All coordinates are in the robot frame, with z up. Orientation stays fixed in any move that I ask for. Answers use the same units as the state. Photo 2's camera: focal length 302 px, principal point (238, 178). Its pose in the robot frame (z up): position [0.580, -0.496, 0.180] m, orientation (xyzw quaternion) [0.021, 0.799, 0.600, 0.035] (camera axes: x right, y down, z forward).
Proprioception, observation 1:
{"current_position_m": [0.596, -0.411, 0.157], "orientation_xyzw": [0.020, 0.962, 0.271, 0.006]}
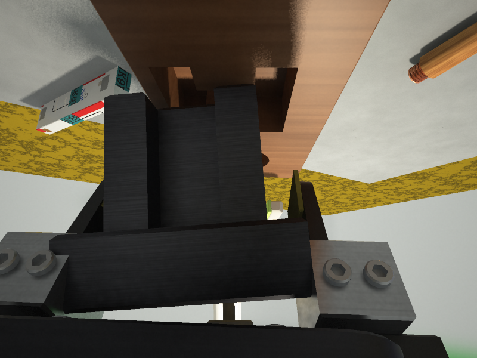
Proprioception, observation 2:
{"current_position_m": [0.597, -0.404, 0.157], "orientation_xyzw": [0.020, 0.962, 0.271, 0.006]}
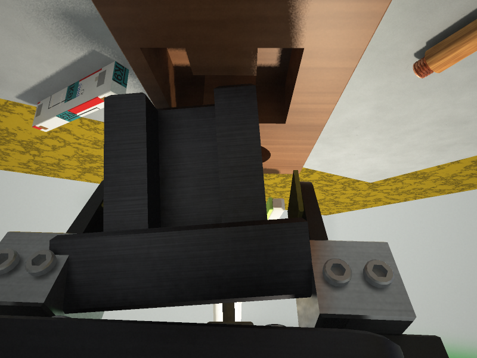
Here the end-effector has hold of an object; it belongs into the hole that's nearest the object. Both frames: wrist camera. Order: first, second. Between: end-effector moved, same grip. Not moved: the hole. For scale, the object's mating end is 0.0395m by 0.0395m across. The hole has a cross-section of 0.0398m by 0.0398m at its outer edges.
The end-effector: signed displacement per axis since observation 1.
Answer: [0.001, 0.007, 0.000]
